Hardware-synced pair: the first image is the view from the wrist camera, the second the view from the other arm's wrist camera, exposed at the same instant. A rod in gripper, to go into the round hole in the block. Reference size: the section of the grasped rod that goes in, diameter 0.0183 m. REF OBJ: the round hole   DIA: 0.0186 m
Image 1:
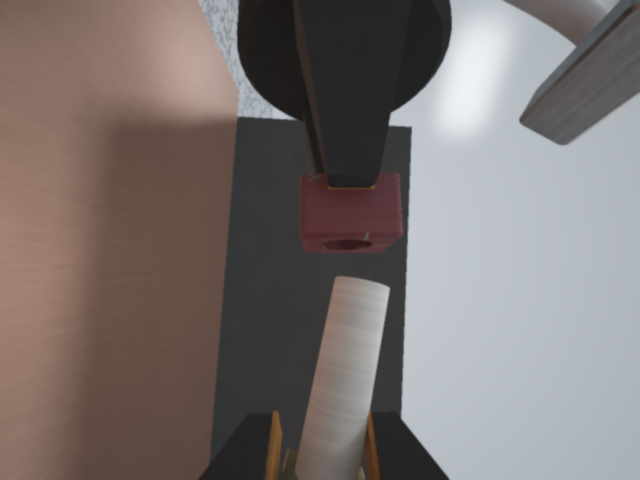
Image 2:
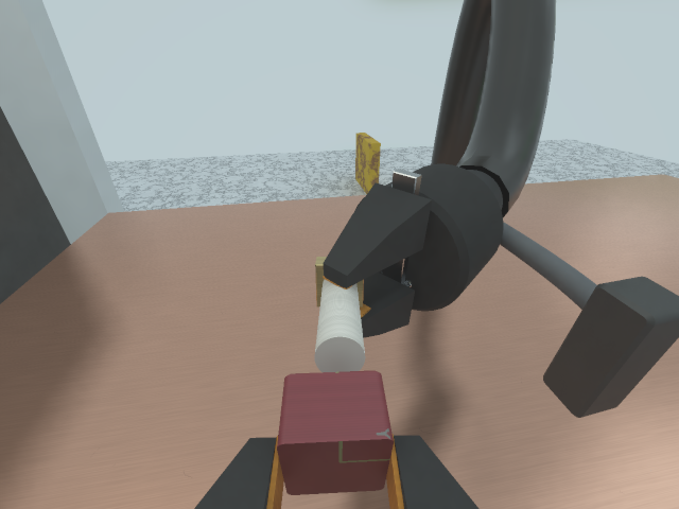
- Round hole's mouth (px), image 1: [345, 245]
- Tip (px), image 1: [362, 283]
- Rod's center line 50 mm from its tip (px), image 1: [331, 447]
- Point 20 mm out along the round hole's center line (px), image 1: [347, 303]
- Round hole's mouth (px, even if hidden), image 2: [338, 400]
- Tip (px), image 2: [339, 358]
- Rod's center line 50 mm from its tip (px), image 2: [339, 293]
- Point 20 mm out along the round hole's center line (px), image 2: [336, 352]
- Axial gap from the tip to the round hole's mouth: 13.4 mm
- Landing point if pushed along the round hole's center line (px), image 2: [341, 392]
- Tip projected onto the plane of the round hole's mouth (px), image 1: [360, 244]
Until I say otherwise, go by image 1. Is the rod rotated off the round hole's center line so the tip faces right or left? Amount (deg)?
Right, 13 deg
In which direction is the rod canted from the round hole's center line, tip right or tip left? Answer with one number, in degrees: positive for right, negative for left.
13
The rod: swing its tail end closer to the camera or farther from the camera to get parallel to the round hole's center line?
Farther
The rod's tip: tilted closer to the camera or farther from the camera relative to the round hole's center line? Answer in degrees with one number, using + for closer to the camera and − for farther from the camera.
-4
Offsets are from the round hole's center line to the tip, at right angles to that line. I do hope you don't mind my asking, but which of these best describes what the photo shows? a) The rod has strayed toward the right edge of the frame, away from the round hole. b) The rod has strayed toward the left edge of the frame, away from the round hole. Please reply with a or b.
a
